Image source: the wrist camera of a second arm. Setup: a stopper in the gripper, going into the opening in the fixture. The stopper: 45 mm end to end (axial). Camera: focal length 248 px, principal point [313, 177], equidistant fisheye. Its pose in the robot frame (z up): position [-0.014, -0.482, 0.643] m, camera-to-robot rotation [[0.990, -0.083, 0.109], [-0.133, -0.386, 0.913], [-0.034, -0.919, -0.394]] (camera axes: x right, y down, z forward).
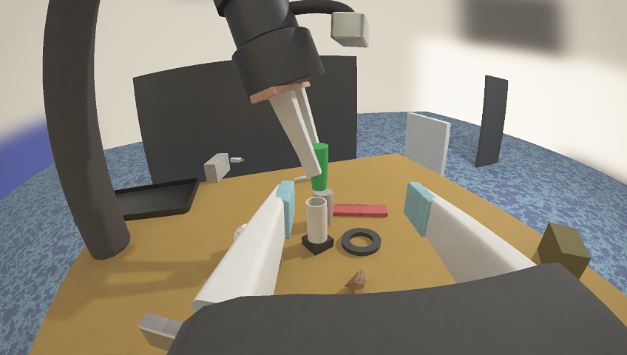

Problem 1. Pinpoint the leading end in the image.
[319, 187]
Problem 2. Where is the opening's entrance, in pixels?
[316, 201]
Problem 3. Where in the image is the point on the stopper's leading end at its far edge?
[319, 184]
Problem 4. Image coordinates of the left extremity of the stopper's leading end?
[311, 187]
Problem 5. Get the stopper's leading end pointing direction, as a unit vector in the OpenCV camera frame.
[0.04, 0.90, 0.43]
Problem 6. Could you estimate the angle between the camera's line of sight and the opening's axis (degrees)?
61°
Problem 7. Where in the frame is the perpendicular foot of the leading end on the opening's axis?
[315, 187]
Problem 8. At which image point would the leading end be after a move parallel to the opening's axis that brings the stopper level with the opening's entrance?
[319, 201]
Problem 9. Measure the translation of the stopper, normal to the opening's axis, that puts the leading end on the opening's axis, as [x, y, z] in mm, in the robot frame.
[-3.5, 1.1, 0.0]
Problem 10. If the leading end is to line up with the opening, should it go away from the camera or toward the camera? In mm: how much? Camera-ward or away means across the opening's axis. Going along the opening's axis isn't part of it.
Can't tell exactly from this view: probably between 2.0 mm toward and 8.0 mm away. I'd look again from closer, or from another side.
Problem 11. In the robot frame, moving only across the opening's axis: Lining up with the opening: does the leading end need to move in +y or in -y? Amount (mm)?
+y, 1.1 mm
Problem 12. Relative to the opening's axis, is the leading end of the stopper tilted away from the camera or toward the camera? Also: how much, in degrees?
away, 2°
